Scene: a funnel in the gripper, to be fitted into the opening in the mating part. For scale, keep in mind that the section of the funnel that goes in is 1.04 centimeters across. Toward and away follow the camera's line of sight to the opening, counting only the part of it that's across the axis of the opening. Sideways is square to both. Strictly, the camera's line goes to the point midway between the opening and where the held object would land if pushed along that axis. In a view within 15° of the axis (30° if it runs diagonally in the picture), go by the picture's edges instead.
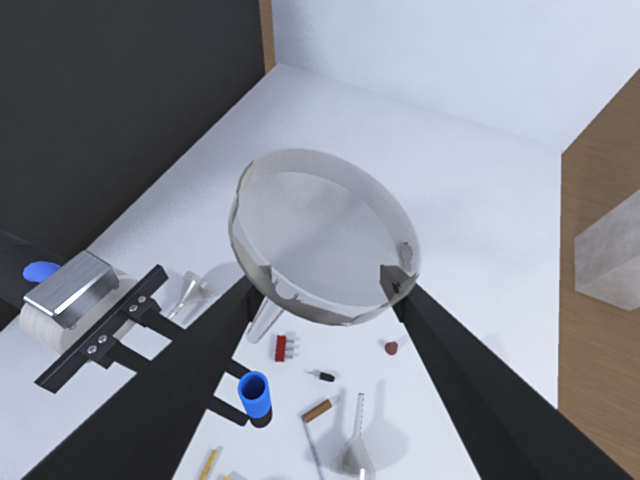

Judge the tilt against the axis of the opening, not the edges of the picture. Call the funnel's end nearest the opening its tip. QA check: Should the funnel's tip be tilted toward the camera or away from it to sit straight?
The tip should be tilted 8° toward the camera.
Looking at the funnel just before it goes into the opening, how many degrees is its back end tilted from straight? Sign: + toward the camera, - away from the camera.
+8°
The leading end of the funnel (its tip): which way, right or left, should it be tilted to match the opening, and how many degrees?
Right, 17°
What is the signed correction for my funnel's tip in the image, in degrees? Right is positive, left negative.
17°
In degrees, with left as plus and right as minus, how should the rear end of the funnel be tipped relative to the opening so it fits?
+17°
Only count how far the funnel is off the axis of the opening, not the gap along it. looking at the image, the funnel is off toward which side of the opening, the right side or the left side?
the right side
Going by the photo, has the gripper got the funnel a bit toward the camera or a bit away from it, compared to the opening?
A bit away from the camera, 14.8 mm.
